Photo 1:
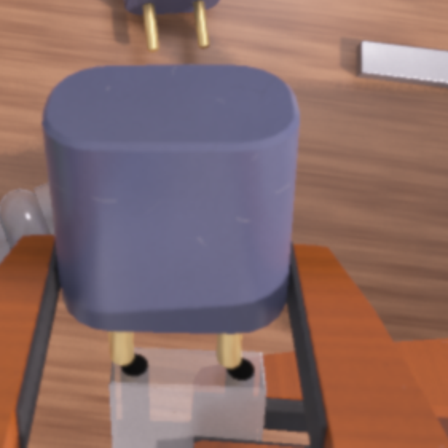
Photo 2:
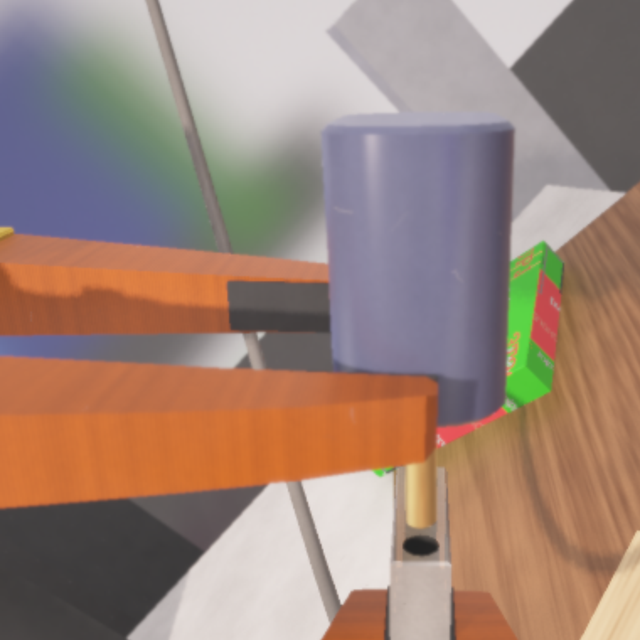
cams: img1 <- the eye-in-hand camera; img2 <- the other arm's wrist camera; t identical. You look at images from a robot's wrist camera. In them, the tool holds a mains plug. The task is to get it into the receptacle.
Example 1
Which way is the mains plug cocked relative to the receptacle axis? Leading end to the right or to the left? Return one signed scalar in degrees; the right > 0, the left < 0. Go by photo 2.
0.9
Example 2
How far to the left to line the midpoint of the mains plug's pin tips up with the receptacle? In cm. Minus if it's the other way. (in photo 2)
0.00
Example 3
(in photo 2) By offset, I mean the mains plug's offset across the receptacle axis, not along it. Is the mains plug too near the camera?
No
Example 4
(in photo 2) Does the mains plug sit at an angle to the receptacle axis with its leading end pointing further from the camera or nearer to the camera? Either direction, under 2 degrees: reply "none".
none
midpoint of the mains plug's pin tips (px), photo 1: (175, 357)
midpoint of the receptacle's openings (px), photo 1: (187, 366)
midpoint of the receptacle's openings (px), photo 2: (421, 509)
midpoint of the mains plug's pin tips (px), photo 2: (421, 489)
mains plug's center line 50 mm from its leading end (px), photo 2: (418, 149)
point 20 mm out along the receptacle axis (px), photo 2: (422, 387)
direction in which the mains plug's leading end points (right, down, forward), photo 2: [0.02, 0.93, 0.35]
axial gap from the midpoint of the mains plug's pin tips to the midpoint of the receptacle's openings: 0.22 cm
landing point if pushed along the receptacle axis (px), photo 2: (421, 501)
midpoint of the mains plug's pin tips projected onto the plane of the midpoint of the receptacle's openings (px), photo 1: (175, 366)
